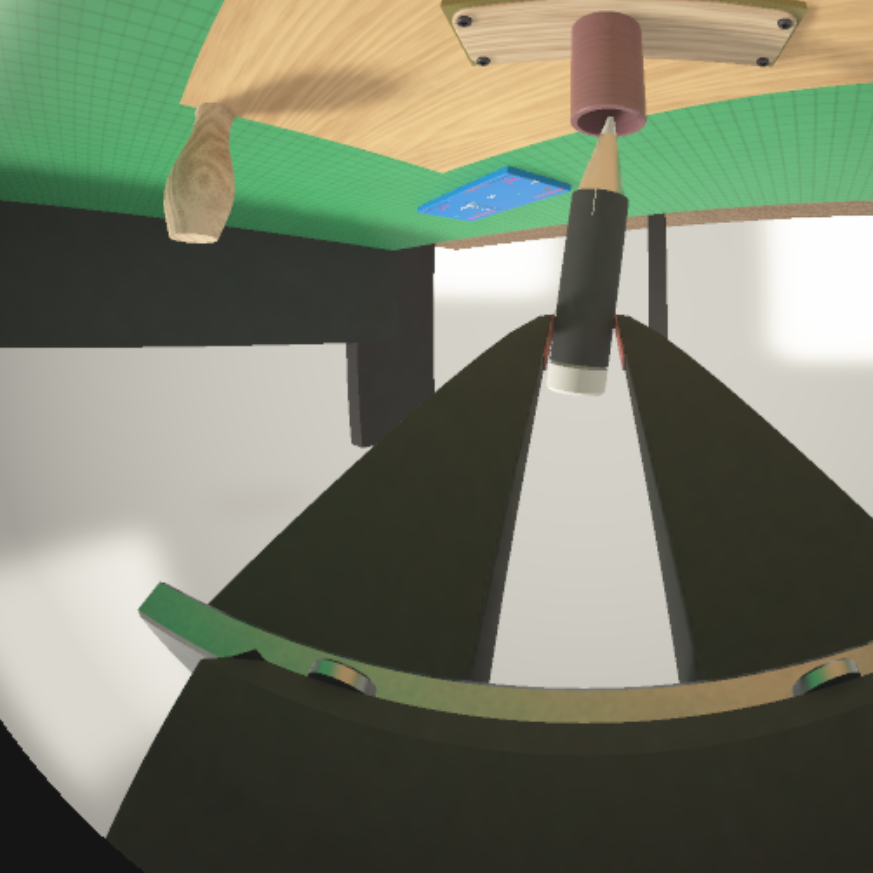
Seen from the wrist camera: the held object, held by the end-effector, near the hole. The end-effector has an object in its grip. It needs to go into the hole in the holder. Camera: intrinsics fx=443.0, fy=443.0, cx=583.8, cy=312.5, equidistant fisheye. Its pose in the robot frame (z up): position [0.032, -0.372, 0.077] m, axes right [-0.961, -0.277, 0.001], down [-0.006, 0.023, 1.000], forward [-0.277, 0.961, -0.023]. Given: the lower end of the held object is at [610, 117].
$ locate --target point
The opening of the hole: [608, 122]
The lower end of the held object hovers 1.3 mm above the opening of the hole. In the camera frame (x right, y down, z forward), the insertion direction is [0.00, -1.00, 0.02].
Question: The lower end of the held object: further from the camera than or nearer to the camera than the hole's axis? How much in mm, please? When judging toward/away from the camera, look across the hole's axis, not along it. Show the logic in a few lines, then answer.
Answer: Leading end at [610, 117], hole at [608, 122]
Gap along the axis ≈ 1.3 mm
Pushed straight in, it lands at [610, 114]
Its miss has a component of 8.8 px nearer to the camera
Scale that way ≈ 1.27 px/mm
Offset = 8.8 / 1.27 = 6.9 mm
=> Nearer, 6.9 mm
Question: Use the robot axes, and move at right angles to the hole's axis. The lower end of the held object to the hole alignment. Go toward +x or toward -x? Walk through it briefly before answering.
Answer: Move to the right ≈ -0.9 mm, along [-0.94, -0.34, 0.00]
Move further from the camera ≈ 6.9 mm, along [-0.34, 0.94, 0.00]
x: -0.9 × -0.94 + 6.9 × -0.34 = -1.5 mm
=> -x
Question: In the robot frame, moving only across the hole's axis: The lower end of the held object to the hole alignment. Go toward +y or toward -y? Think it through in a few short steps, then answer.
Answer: Move to the right ≈ -0.9 mm, along [-0.94, -0.34, 0.00]
Move further from the camera ≈ 6.9 mm, along [-0.34, 0.94, 0.00]
y: -0.9 × -0.34 + 6.9 × 0.94 = 6.8 mm
=> +y
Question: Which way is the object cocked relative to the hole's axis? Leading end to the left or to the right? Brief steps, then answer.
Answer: Leading end at [610, 117]
50 mm back along its center line: [592, 263]
If it were straight, that would be at [613, 264]
The difference has a component of 21.1 px to the left
At about 3.24 px/mm, that's 21.1 / 3.24 = 6.5 mm
Its rear end leans asin(6.5 / 50) = 7° that way, so its leading end points to the right
=> Right
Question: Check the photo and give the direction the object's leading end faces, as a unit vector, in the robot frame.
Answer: [-0.13, -0.03, -0.99]
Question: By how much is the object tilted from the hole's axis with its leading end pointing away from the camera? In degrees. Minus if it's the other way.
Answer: 1
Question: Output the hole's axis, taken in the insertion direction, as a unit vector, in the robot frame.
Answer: [0.00, 0.00, -1.00]
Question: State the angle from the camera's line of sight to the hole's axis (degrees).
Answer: 64°
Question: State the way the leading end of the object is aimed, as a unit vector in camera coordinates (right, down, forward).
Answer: [0.13, -0.99, 0.03]
